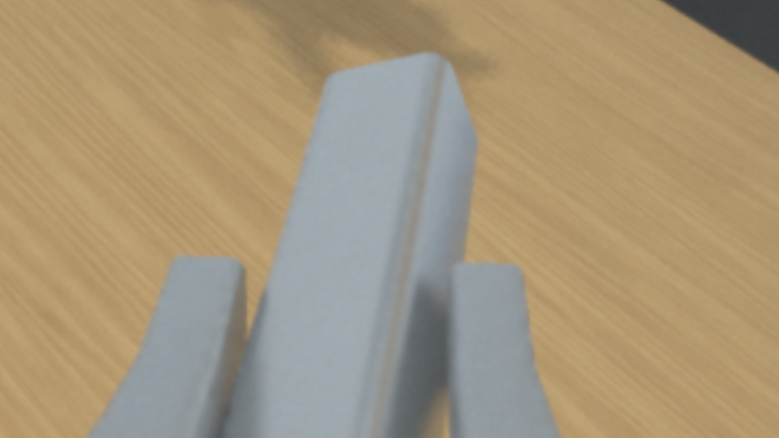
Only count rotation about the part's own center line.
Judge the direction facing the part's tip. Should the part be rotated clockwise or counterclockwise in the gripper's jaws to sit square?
Counterclockwise
